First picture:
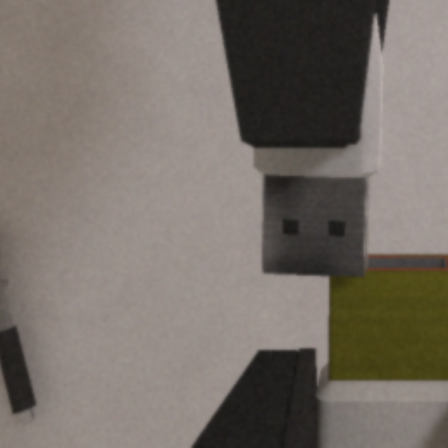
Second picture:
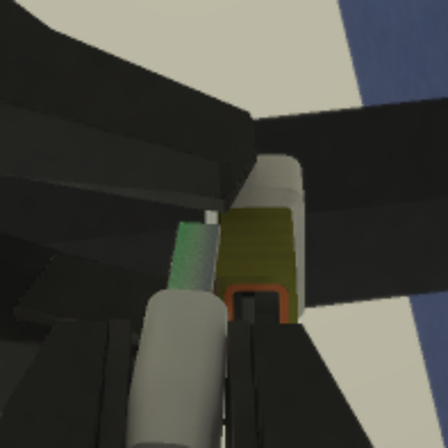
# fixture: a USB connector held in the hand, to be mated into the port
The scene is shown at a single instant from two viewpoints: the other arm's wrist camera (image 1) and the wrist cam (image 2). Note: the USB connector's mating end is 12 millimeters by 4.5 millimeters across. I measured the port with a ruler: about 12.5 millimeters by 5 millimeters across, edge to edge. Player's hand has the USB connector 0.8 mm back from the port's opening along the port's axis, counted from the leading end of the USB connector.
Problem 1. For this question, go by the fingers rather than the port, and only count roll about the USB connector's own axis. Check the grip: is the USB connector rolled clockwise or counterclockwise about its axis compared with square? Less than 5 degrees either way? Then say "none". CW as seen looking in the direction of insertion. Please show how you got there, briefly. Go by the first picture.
Across its tip, its midline runs from [264, 268] to [366, 271]
Square in the fingers, that would run from [264, 268] to [366, 272]
So it's rolled about 0°
Answer: none

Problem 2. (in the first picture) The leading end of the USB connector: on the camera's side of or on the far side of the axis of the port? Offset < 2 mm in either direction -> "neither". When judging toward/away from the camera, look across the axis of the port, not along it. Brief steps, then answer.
The first picture: tip at [315, 270], port at [396, 263]
The second picture: tip at [199, 269], port at [257, 339]
Let g be the gap along the axis, d the offset away from the first picture's camera, and s the offset to the right in the first picture
s ≈ -9.8 mm
In the first picture it looks -0.8 mm out along the axis: 0.97 g + 0.26 d + 0.01 s = -0.8
In the second picture it looks -6.0 mm across the axis (right is positive): 1.0 d + 0.04 s = -6.0
Solving: g = 0.8 mm, d = -5.6 mm
Answer: Camera's side

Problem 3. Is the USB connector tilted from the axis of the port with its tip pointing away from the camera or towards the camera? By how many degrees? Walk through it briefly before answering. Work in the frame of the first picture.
If it were straight, the USB connector would be seen about 75° from end-on
It's seen about 71° from end-on
Its rear end leans 75 - 71 = 4° towards the camera, so its tip points away from the camera
Answer: 4 degrees away

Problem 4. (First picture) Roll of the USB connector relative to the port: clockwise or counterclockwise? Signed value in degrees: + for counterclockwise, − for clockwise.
-3
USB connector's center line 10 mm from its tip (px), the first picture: [317, 186]
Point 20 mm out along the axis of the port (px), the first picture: [397, 102]
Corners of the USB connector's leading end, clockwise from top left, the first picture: [268, 261], [368, 265], [364, 278], [260, 274]
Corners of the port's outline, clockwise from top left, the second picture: [232, 290], [279, 290], [280, 385], [235, 385]
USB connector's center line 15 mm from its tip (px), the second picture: [184, 370]
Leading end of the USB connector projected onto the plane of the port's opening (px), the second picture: [199, 265]
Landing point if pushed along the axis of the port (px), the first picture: [315, 276]

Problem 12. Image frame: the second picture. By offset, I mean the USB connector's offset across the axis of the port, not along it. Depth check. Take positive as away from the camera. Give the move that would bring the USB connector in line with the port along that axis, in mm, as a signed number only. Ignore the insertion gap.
+9.3
